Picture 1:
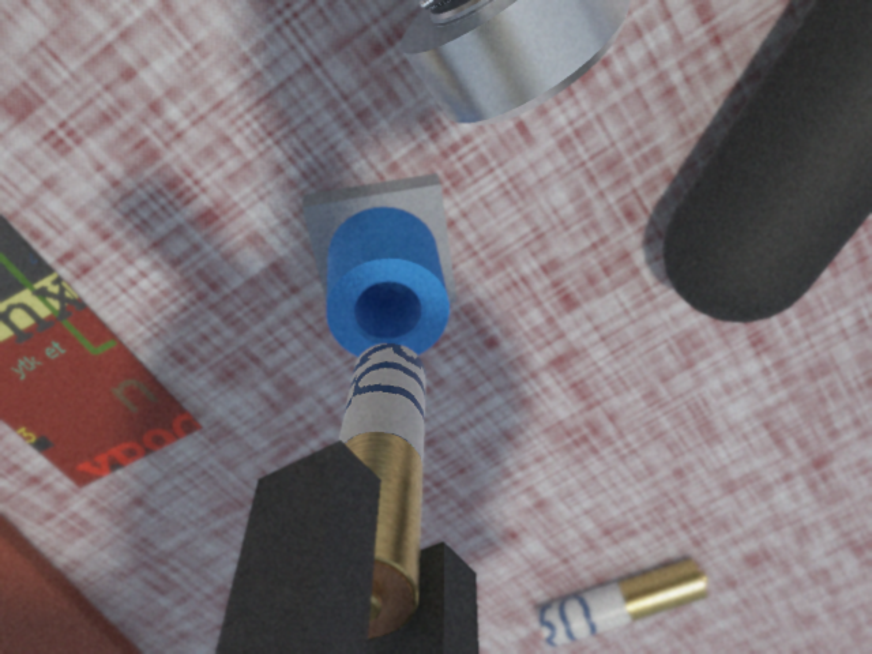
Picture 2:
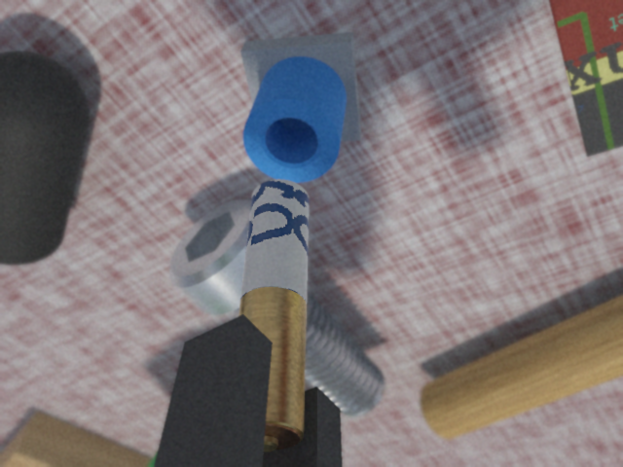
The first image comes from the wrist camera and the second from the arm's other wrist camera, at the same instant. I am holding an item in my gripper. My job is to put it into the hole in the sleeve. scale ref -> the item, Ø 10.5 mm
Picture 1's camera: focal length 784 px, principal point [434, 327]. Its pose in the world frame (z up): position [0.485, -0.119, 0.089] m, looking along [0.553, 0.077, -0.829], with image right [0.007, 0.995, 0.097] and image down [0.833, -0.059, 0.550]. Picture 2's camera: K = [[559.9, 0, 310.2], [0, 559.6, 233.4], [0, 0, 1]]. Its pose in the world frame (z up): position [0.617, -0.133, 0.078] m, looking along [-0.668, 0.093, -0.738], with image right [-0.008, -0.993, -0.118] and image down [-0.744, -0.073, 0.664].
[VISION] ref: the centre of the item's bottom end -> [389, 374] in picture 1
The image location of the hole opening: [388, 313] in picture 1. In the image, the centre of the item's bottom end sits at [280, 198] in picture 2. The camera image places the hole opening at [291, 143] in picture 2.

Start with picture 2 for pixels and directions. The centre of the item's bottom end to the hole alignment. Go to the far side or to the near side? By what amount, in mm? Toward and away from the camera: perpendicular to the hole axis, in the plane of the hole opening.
0 mm
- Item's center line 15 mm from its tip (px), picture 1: [382, 431]
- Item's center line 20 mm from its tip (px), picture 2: [274, 288]
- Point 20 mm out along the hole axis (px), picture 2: [274, 203]
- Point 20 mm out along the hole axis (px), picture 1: [395, 388]
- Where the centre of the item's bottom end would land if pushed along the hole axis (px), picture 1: [384, 310]
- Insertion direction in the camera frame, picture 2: [0.12, -0.66, 0.74]
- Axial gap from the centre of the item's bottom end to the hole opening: 17 mm
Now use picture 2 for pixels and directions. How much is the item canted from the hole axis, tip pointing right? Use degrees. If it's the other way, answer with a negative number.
-8
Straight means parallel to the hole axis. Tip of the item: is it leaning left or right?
Left.
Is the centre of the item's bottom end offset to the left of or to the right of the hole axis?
Right
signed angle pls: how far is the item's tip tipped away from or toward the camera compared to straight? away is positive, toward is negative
-7°
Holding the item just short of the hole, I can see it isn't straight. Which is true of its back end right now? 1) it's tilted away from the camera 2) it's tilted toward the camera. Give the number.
1
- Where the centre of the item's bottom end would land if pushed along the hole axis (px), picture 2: [293, 145]
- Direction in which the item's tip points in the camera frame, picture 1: [0.01, -0.43, 0.90]
